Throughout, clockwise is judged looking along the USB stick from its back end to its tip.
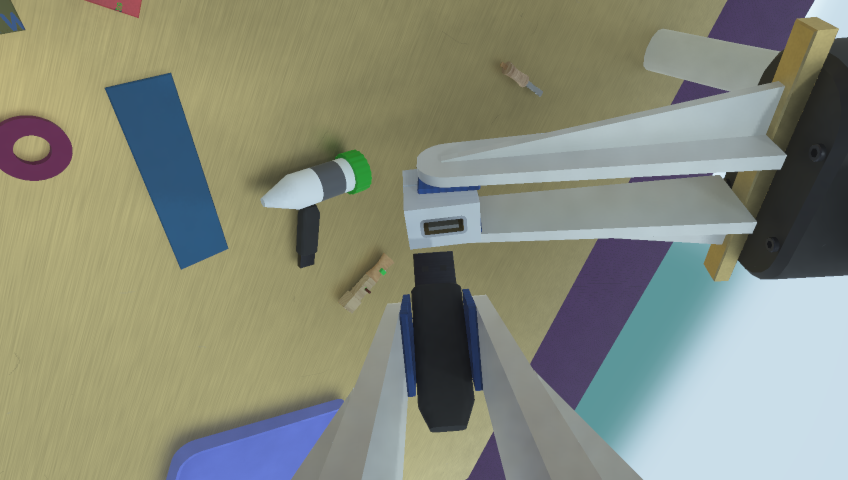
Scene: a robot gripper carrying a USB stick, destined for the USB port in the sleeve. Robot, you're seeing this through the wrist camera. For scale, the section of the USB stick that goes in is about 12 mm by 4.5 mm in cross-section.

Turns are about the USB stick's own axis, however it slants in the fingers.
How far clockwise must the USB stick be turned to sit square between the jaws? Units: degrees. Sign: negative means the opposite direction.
-2
